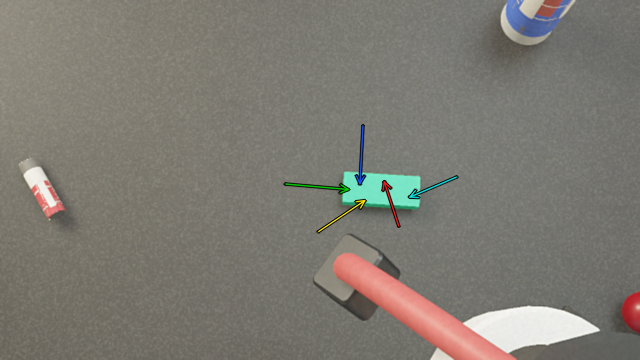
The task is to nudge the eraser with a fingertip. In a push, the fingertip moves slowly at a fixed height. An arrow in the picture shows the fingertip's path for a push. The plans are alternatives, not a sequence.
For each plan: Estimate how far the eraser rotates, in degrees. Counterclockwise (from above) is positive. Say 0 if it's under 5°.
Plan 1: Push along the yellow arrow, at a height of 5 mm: -20
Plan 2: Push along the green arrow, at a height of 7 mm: 0
